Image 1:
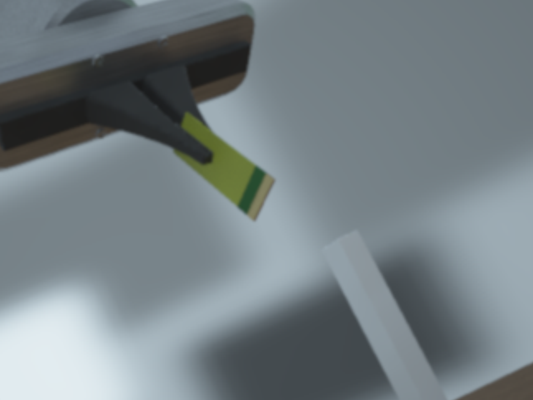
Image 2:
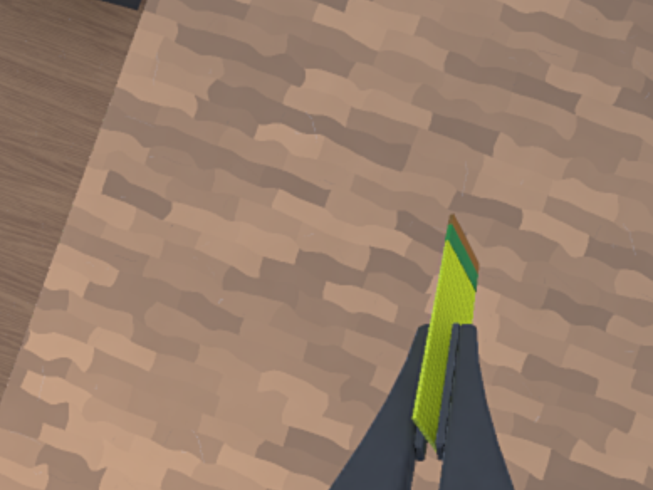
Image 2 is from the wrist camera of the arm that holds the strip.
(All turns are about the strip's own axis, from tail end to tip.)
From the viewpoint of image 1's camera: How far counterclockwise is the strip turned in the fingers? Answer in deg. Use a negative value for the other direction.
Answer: -19
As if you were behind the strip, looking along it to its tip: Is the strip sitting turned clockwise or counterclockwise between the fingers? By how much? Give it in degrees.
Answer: Counterclockwise, 19°
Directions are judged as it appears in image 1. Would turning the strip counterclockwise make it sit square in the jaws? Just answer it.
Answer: Yes
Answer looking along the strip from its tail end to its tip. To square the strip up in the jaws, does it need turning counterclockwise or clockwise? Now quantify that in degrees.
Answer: Clockwise, 19°
